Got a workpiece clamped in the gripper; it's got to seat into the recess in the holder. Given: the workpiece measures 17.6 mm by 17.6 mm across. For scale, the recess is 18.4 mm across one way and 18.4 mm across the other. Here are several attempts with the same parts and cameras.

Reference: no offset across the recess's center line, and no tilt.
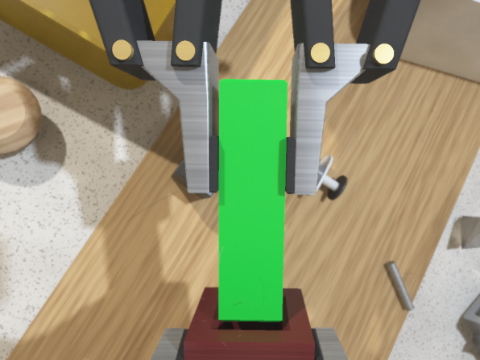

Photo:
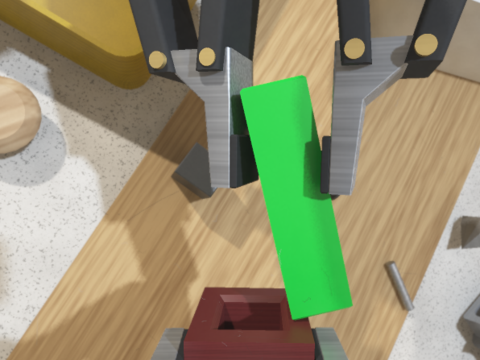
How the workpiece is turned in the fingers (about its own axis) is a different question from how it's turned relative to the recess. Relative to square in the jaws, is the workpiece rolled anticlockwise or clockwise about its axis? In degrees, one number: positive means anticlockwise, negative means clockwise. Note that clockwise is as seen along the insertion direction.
19
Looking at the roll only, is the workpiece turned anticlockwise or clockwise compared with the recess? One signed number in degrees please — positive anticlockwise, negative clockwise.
2
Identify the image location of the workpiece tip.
(317, 300)
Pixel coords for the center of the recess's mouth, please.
(251, 310)

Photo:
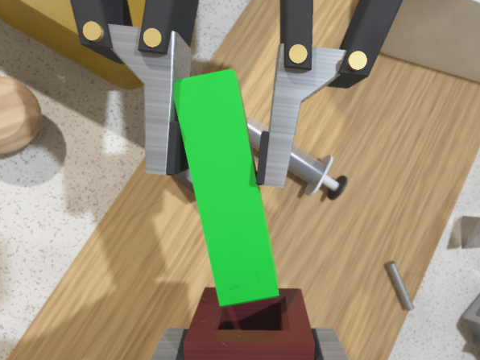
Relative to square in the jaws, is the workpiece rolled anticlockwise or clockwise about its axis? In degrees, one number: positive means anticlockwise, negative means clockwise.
0
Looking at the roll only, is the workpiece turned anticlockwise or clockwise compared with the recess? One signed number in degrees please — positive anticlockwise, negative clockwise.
0
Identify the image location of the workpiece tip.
(250, 290)
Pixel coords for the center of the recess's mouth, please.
(251, 310)

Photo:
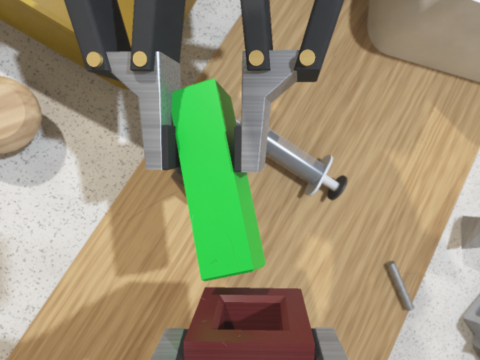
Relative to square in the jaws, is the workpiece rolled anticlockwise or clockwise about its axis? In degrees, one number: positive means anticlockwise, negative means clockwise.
-8
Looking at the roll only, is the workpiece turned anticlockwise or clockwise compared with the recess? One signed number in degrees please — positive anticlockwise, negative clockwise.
-12
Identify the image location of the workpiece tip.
(235, 273)
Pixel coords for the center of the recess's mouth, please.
(251, 310)

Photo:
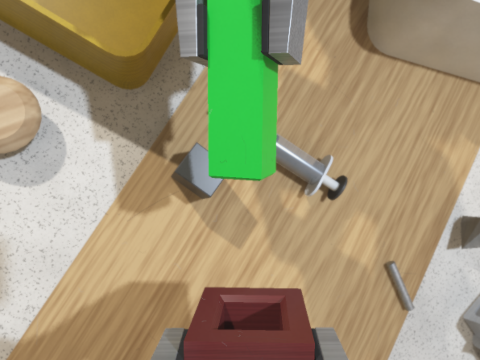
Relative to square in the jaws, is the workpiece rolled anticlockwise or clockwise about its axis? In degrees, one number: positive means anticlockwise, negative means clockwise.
0
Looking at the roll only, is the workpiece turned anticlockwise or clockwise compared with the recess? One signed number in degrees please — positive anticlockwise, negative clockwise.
-16
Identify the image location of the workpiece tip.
(243, 176)
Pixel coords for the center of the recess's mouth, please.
(251, 310)

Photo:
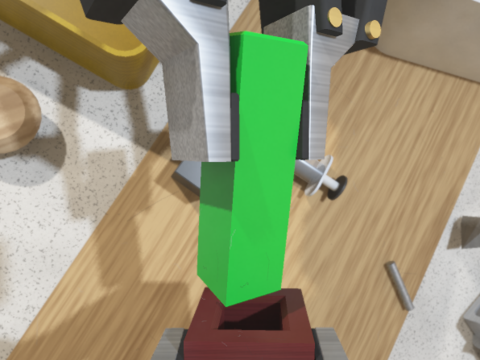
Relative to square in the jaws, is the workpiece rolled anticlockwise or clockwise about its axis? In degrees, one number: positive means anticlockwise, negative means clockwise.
0
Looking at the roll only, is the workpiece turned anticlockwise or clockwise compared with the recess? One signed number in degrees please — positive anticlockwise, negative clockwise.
35
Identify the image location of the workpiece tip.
(237, 284)
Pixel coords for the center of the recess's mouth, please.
(251, 310)

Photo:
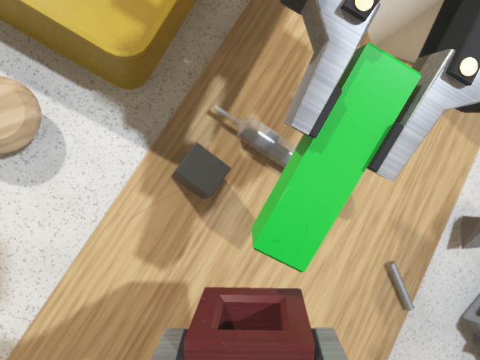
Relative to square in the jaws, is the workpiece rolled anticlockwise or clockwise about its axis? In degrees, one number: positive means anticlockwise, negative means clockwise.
0
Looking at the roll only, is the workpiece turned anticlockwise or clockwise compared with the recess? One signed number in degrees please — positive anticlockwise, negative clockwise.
4
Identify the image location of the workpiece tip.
(275, 250)
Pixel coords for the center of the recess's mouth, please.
(251, 310)

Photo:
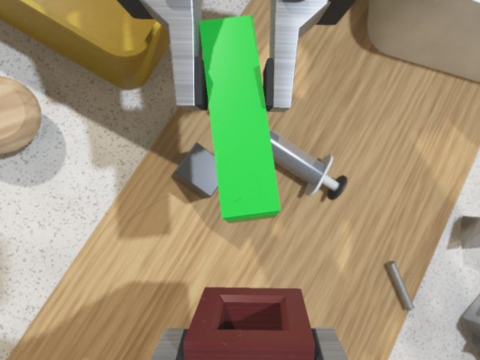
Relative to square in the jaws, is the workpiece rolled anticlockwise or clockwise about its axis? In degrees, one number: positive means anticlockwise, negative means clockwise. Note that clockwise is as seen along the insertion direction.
-3
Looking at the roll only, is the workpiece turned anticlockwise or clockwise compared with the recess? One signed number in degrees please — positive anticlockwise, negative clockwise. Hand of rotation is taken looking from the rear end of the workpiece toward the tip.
2
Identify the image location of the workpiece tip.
(252, 218)
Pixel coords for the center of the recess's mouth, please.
(251, 310)
